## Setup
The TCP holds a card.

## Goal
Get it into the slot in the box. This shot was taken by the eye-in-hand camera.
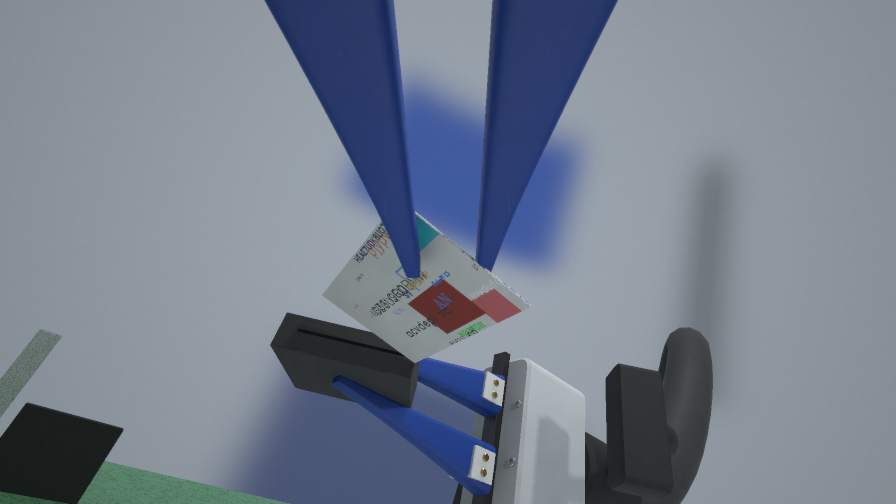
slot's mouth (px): (351, 342)
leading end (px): (369, 329)
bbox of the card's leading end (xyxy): [324, 295, 413, 361]
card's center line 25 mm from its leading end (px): (390, 313)
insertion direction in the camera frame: [-0.10, 0.61, 0.79]
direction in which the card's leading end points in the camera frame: [-0.50, 0.42, 0.75]
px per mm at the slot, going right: 2.1
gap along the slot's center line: 12.1 mm
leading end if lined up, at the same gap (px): (348, 331)
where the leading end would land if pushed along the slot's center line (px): (371, 340)
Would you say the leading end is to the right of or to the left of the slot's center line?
right
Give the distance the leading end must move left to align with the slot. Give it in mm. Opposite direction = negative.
9.4
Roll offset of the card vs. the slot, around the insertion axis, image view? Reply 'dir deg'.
cw 13
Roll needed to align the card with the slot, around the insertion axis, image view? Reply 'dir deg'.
ccw 13
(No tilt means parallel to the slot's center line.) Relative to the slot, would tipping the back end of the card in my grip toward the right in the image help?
No
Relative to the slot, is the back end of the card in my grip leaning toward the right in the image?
Yes
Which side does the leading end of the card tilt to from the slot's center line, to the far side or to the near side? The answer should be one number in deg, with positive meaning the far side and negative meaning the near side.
15
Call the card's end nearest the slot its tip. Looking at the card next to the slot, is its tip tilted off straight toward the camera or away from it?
Its tip is tilted off away from the camera.
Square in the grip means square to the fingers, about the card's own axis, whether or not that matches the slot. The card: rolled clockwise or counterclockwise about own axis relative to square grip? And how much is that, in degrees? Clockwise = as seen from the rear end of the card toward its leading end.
29 deg clockwise
